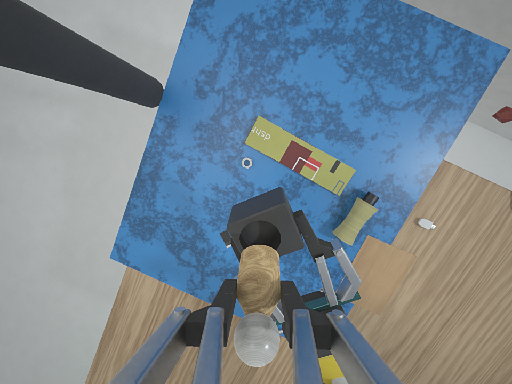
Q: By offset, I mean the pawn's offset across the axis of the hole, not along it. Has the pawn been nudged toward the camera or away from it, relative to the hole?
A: Away from it
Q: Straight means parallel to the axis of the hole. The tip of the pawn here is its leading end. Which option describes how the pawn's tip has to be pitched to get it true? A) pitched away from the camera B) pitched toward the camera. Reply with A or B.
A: A
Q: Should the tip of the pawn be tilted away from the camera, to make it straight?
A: Yes
